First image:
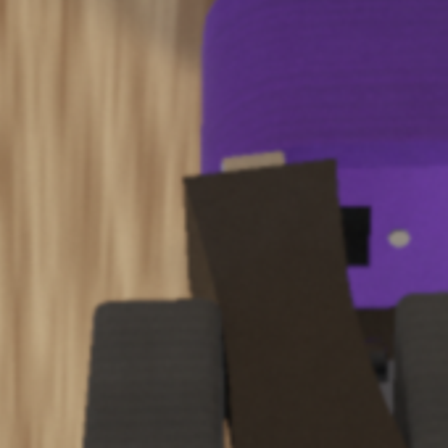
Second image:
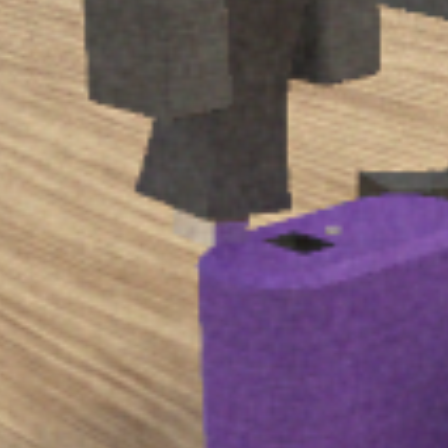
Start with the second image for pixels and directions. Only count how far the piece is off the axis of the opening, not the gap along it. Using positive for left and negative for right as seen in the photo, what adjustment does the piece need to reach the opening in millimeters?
-12 mm

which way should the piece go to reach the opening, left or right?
right

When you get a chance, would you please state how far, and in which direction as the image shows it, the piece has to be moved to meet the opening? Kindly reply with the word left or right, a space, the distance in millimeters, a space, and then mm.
right 12 mm

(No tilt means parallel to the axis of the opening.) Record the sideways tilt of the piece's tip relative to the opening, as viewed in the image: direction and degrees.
Left, 7°

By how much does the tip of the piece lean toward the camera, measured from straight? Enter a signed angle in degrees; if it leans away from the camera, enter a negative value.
3°

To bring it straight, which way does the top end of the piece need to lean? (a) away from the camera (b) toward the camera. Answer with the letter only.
b

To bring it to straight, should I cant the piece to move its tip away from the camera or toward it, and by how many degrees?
Tip away from the camera, 3°

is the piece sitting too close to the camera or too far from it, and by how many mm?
too far from the camera, 1 mm

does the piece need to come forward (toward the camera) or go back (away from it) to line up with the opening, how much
forward, 1 mm

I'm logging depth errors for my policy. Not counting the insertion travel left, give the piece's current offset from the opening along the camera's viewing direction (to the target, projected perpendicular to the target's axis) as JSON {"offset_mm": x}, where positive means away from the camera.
{"offset_mm": 1}
